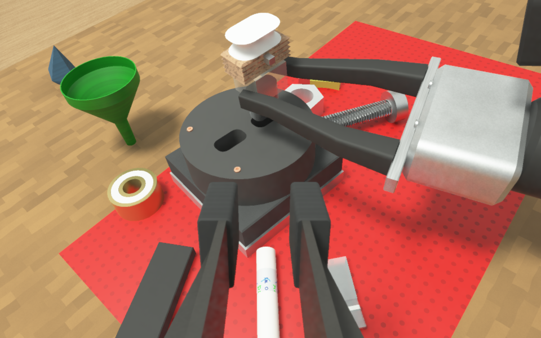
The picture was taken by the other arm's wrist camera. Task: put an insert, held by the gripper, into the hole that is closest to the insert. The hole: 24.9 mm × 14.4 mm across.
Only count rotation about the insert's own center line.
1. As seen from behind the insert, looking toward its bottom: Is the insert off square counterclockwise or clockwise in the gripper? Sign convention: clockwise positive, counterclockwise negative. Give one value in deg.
22
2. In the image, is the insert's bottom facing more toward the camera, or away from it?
away
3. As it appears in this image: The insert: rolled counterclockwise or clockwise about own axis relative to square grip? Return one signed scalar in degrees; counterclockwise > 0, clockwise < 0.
-22
